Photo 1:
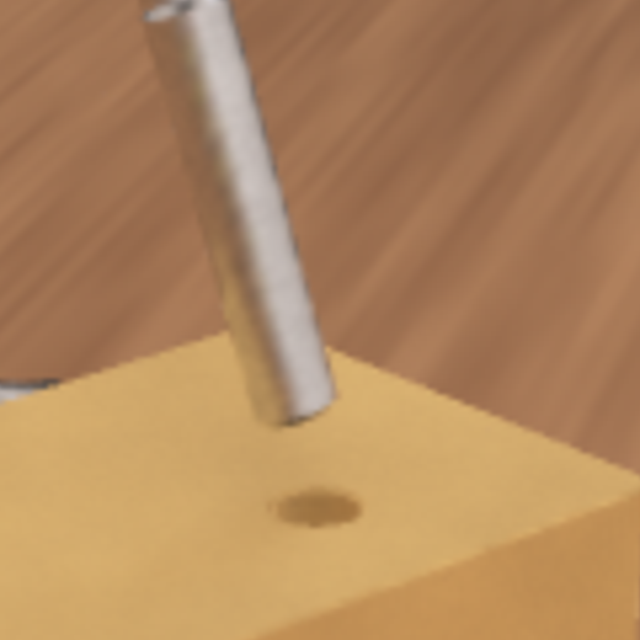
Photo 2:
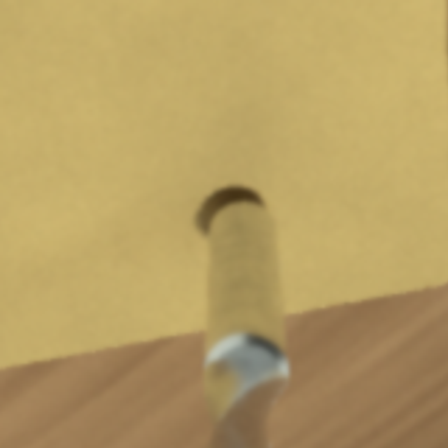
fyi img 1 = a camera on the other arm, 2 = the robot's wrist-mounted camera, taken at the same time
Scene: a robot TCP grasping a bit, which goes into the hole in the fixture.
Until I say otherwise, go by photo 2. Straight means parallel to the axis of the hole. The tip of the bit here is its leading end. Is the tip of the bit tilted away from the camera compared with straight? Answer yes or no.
yes

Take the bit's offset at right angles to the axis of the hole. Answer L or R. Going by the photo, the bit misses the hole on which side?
R

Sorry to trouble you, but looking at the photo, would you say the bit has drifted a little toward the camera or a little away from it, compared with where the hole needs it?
toward

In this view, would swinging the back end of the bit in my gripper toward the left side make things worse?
Yes

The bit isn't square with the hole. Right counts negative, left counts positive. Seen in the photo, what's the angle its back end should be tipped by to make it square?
-5°

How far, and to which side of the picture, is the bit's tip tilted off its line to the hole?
5° to the right
